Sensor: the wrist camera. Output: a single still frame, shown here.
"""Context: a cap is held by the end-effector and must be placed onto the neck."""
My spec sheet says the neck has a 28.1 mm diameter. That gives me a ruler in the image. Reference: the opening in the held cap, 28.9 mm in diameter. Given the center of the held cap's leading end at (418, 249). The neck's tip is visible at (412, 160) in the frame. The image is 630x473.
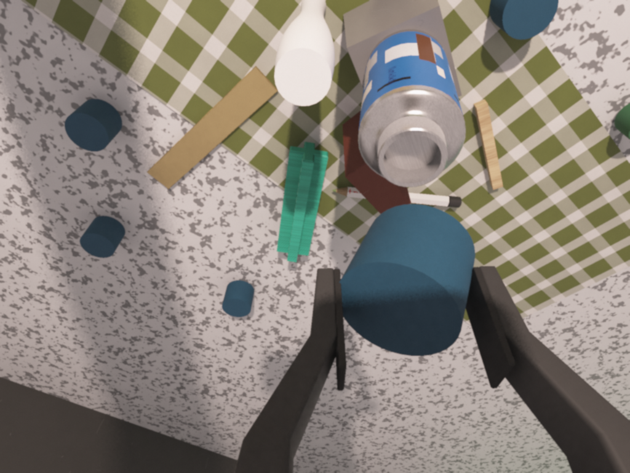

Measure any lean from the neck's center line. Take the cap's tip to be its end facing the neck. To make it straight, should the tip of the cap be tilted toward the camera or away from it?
The tip should be tilted 9.0° toward the camera.

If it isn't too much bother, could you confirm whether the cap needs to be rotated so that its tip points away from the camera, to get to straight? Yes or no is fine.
No

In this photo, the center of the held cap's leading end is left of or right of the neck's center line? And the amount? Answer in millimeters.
0 mm

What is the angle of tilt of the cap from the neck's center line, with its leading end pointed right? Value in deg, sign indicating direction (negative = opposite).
14.7

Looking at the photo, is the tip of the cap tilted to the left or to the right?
To the right.

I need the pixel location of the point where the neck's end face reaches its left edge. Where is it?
(378, 164)

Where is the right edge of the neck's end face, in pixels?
(446, 156)

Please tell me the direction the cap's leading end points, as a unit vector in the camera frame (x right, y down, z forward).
[0.41, -0.56, 0.72]

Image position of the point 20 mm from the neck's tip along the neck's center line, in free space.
(414, 189)

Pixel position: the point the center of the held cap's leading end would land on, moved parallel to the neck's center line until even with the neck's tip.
(412, 160)

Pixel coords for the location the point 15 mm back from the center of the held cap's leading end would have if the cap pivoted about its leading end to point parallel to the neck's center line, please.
(421, 286)

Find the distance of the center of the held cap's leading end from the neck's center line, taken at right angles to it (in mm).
0
